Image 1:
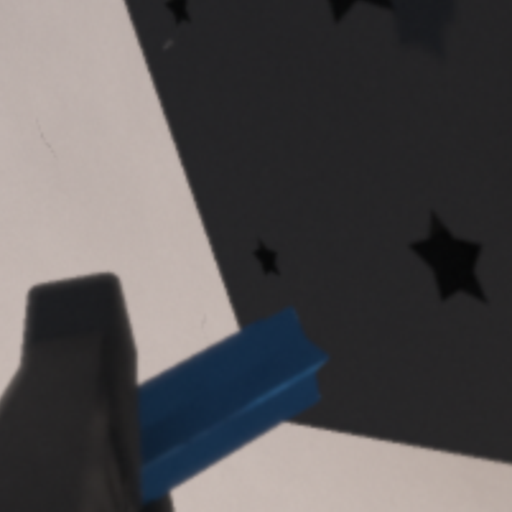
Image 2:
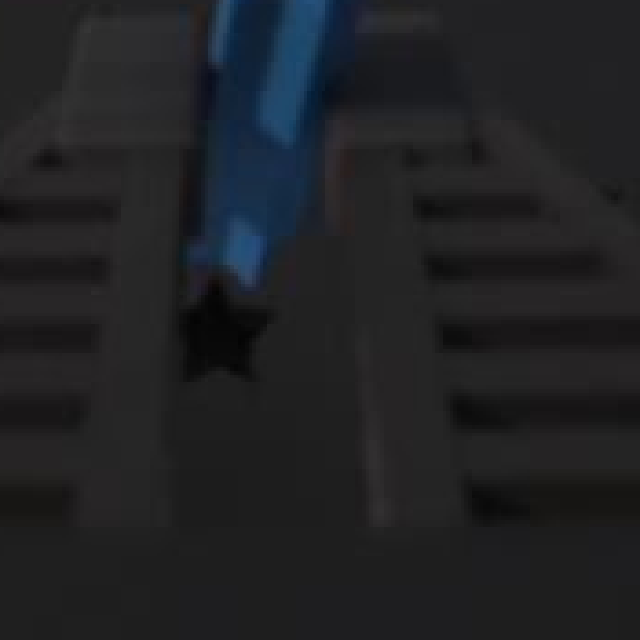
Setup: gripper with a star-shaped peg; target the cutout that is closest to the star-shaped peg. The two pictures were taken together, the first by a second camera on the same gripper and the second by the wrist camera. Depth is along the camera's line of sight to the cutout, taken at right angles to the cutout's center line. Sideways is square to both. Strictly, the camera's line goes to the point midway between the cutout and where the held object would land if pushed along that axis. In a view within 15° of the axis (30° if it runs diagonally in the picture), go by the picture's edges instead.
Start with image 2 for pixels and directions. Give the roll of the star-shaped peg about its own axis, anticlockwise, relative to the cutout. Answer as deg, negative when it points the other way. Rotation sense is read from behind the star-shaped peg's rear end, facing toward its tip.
-21

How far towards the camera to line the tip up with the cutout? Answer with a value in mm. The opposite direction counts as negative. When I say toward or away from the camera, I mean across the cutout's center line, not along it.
0.0

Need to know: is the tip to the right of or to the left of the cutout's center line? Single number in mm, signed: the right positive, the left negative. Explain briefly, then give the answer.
Tip at (232, 231), cutout at (218, 333)
Gap along the axis ≈ 20.5 mm
Pushed straight in, it lands at (218, 333)
Its miss has a component of 0.4 px to the right
Scale that way ≈ 11.73 px/mm
Offset = 0.4 / 11.73 = 0.0 mm
Answer: 0.0

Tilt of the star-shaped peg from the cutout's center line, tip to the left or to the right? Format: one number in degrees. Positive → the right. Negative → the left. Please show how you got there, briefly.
Tip at (232, 231)
30 mm back along its center line: (276, 48)
If it were straight, that would be at (259, 37)
The difference has a component of 17.8 px to the right
At about 15.44 px/mm, that's 17.8 / 15.44 = 1.2 mm
Its rear end leans asin(1.2 / 30) = 2° that way, so its tip points to the left
Answer: -2

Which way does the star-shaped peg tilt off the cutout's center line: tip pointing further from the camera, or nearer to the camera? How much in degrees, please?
further, 1°
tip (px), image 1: (296, 350)
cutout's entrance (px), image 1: (449, 261)
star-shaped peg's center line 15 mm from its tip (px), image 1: (167, 424)
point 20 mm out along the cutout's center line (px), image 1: (300, 348)
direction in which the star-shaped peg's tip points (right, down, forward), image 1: [0.79, -0.25, 0.56]
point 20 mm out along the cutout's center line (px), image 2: (231, 234)
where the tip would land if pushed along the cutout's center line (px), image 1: (449, 260)

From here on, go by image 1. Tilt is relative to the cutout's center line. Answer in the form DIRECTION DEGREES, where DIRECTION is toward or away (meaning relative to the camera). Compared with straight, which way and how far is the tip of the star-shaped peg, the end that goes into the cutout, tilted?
away 2

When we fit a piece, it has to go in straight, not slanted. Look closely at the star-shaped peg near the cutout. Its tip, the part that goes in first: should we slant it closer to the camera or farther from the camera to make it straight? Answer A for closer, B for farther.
A
